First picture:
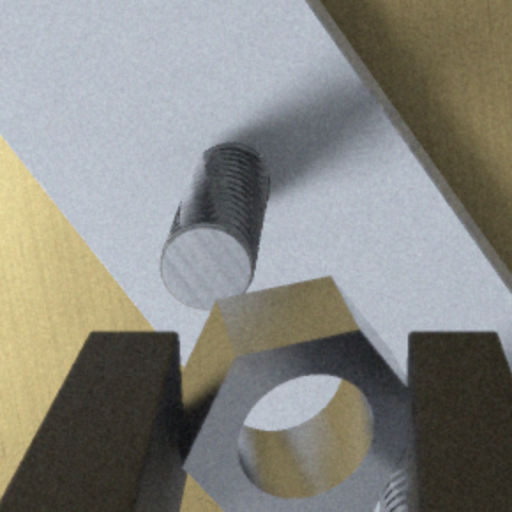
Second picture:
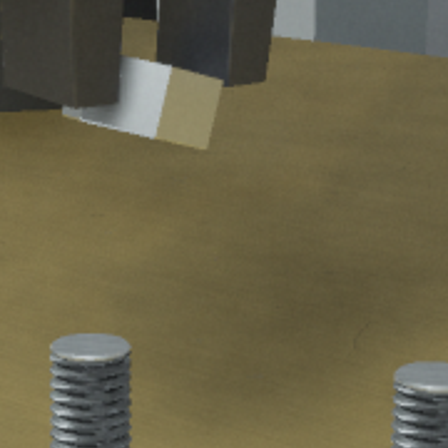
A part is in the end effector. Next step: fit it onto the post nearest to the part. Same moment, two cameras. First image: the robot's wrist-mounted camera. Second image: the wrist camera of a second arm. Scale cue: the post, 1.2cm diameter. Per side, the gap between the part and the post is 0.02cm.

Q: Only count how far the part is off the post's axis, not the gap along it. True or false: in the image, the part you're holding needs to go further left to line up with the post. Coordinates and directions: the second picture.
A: True
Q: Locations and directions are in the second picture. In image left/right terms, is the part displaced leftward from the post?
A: No
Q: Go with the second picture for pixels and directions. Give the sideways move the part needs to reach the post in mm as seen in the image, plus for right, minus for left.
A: -6.1 mm
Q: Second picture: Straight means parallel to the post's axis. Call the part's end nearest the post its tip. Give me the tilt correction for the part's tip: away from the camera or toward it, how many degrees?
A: Away from the camera, 10°
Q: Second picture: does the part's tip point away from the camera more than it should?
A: no
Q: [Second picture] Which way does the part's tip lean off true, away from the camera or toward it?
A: Toward
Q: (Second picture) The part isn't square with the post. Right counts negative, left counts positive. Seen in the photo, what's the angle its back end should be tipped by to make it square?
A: 13°
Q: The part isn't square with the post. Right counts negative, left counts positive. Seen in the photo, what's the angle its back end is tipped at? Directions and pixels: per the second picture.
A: -13°
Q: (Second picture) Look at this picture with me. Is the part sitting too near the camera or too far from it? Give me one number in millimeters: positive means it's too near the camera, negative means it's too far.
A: -10.3 mm
